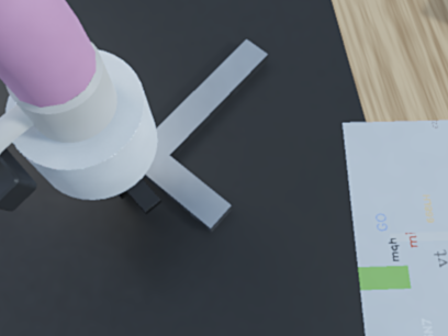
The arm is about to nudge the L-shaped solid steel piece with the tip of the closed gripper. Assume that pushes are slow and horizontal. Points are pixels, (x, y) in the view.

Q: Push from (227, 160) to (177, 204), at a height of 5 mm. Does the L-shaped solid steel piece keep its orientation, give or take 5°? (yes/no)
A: no
